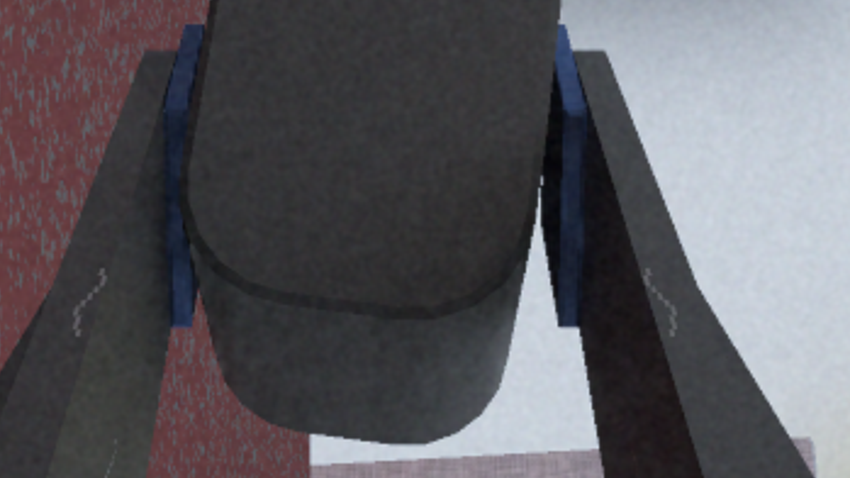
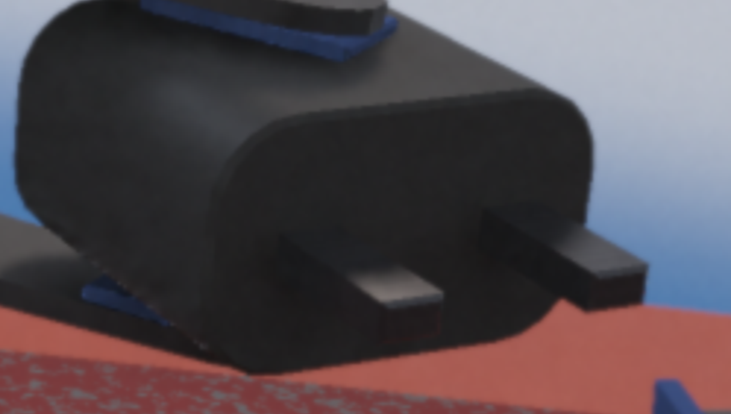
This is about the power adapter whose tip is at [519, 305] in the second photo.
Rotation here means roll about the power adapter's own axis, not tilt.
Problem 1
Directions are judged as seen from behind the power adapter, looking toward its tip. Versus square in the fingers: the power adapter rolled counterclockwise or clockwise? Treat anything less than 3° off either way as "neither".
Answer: clockwise
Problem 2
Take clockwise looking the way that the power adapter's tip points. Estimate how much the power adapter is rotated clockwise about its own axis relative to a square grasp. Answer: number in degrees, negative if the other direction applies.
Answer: +8
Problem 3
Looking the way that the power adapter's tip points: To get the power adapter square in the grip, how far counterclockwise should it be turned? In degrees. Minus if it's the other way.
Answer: +8
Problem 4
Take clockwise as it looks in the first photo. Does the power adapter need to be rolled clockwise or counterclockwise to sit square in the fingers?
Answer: counterclockwise
